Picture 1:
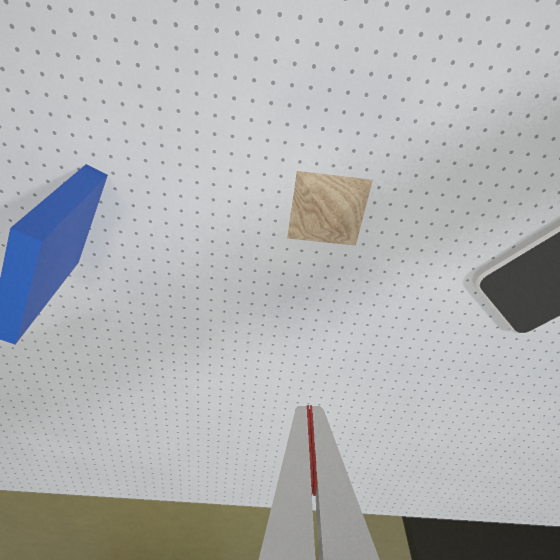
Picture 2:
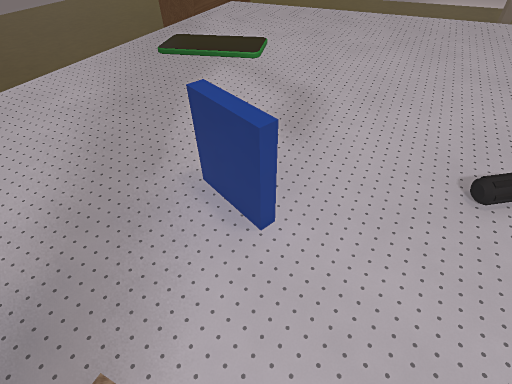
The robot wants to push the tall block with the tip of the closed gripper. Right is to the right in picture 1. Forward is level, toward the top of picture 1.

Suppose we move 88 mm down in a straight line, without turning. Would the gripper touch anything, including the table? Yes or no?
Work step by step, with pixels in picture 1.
Path of the gripper's tip: [308, 411] to [299, 261]
Height above the table: 138 mm to 50 mm
Nothing is in the way.
Answer: No
